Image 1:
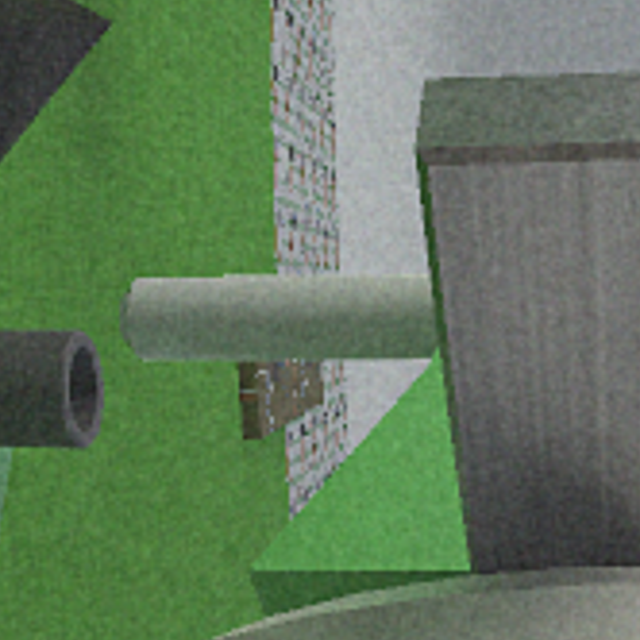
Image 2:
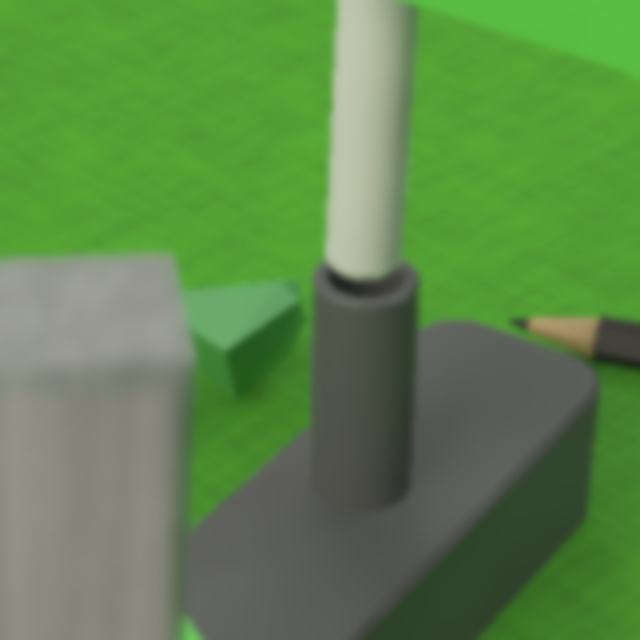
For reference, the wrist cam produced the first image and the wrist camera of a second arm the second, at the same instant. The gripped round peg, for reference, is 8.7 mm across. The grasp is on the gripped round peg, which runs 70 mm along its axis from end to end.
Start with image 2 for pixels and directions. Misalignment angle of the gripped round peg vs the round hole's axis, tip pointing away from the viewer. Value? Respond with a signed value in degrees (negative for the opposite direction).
0
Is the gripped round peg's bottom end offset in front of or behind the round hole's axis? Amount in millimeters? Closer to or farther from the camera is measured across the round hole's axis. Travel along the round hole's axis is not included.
10.6 mm in front
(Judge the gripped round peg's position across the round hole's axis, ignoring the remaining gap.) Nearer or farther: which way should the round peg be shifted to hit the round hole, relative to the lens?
Farther
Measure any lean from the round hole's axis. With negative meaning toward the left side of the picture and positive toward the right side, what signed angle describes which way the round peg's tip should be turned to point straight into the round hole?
+2°
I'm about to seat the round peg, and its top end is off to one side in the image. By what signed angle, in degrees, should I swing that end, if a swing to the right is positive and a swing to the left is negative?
-2°
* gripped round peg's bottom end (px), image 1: [128, 318]
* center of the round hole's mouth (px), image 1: [85, 389]
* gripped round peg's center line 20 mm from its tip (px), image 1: [311, 318]
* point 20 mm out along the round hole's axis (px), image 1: [256, 389]
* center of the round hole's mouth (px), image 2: [365, 275]
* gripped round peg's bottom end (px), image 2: [363, 267]
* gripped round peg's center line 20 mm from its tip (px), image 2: [372, 116]
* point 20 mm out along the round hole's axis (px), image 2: [369, 133]
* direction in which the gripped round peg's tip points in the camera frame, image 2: [0.03, 0.85, 0.52]
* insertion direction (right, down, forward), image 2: [0.06, 0.86, 0.52]
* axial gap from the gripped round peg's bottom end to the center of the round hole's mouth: 7.9 mm
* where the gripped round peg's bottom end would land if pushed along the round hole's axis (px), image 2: [361, 323]
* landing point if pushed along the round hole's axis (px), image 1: [60, 318]
